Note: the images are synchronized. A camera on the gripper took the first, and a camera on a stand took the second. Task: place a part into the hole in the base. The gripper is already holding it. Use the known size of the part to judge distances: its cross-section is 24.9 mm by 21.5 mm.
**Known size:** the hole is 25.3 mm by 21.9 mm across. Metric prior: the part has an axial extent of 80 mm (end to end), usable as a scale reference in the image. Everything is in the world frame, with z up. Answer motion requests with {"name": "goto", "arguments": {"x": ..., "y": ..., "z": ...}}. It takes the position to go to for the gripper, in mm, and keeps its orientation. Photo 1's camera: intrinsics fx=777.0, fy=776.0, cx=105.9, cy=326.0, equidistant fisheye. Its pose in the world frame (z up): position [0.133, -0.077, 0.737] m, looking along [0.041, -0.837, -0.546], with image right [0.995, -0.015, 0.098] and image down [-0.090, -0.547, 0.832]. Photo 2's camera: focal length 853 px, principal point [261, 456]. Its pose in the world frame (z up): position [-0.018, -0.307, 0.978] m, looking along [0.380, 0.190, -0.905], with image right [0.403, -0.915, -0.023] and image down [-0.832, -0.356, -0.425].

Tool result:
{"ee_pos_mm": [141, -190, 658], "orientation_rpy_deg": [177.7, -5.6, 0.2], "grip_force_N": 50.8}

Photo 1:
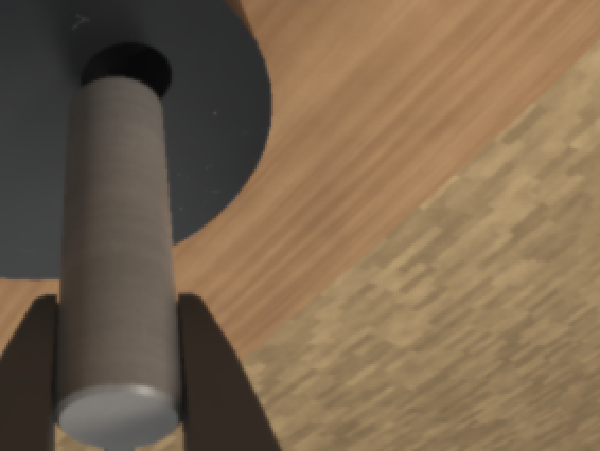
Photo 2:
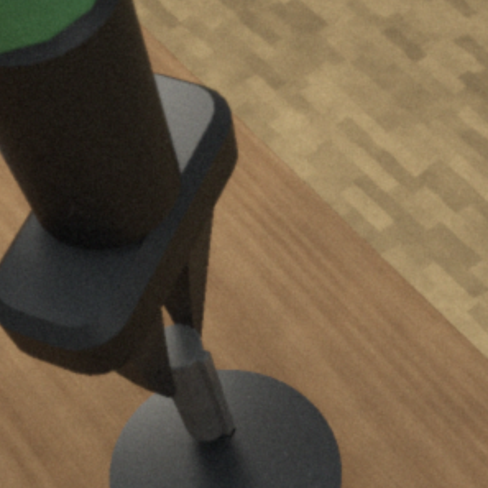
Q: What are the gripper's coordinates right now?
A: [141, -190, 658]
